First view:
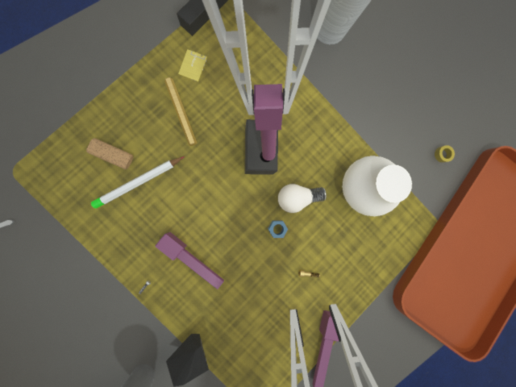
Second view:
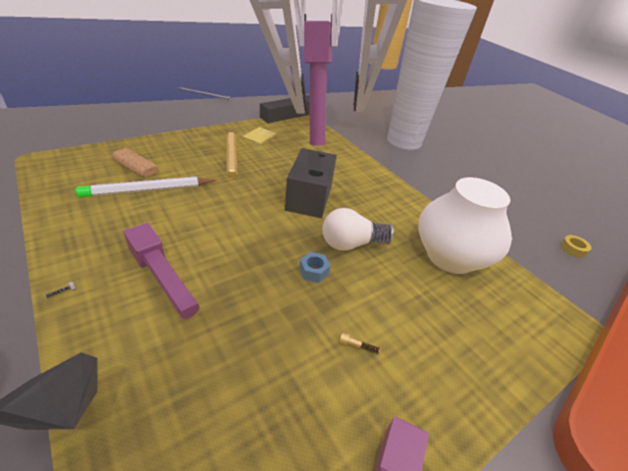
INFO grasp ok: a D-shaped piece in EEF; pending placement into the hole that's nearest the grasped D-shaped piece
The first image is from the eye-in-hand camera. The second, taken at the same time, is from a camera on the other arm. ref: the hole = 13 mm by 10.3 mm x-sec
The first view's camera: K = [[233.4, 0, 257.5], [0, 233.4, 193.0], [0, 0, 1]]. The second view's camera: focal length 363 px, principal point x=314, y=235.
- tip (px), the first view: x=268, y=154
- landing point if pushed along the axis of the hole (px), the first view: x=265, y=159
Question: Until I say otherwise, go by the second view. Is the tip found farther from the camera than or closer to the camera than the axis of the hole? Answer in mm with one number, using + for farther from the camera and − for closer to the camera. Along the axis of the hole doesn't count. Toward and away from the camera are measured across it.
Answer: -3.9
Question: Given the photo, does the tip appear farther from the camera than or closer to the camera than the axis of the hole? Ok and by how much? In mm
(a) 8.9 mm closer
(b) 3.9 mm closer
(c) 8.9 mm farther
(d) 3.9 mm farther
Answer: b
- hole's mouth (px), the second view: x=315, y=172
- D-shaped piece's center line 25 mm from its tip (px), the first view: x=268, y=141
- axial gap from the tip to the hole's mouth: 27.4 mm
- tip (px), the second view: x=317, y=144
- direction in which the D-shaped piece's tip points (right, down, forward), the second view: [-0.01, 0.90, 0.44]
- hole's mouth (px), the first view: x=266, y=155
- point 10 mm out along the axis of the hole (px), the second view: x=317, y=161
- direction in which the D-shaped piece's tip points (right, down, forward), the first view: [0.05, 0.26, 0.96]
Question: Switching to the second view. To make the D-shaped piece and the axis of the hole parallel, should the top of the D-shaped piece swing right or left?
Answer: right
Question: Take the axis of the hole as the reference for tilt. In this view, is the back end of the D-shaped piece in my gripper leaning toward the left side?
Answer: Yes
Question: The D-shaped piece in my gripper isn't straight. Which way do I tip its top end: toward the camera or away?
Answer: Toward the camera.
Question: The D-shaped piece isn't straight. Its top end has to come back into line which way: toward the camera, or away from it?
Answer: toward
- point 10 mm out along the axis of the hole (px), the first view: x=267, y=154
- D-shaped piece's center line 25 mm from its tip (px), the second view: x=317, y=110
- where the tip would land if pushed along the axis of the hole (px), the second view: x=313, y=174
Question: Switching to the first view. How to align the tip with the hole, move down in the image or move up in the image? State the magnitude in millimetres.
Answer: 4.0 mm up
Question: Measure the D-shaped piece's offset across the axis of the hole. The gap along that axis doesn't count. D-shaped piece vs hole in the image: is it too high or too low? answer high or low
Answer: low
